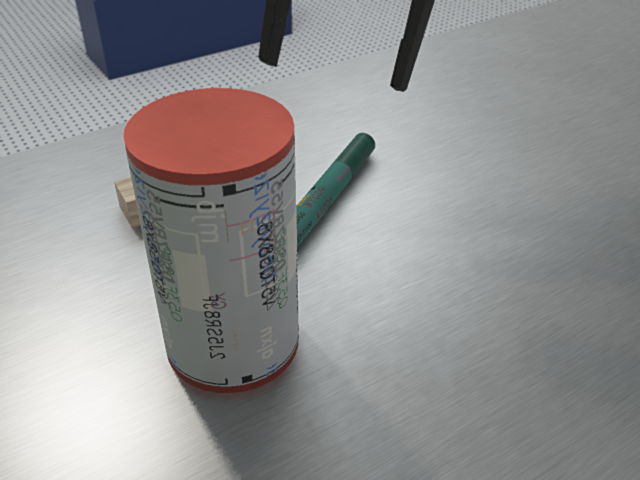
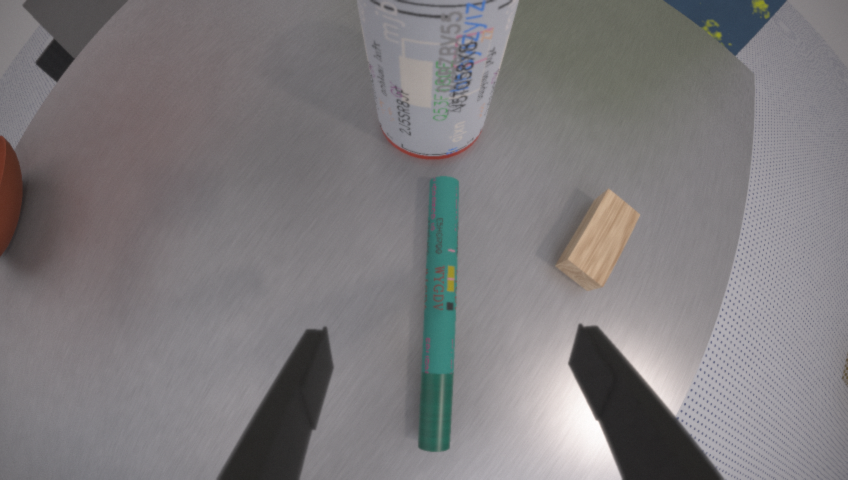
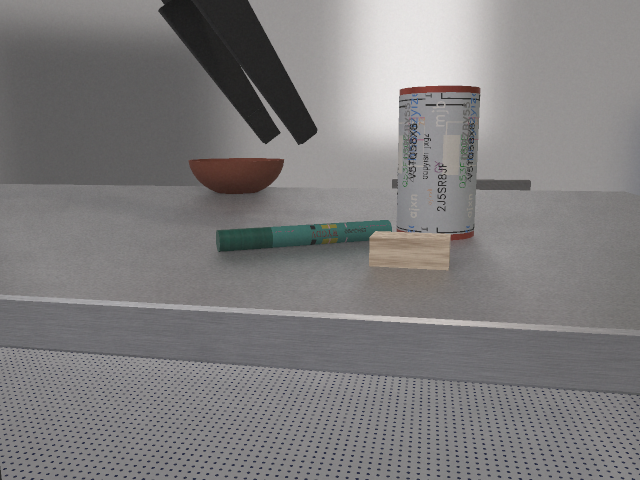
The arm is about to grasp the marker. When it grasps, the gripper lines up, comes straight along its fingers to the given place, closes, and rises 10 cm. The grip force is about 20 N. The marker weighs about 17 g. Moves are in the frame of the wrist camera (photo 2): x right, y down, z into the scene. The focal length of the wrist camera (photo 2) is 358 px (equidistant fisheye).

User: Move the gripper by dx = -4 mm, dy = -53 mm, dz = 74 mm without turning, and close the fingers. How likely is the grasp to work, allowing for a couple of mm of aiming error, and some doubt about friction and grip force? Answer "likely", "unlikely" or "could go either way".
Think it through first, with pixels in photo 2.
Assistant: Open fingertips: (360, 198) and (508, 199)
Their height above the table: 23 mm
Way in: clear.
Between the pads: nothing. They close 3 mm short of it.
Answer: unlikely
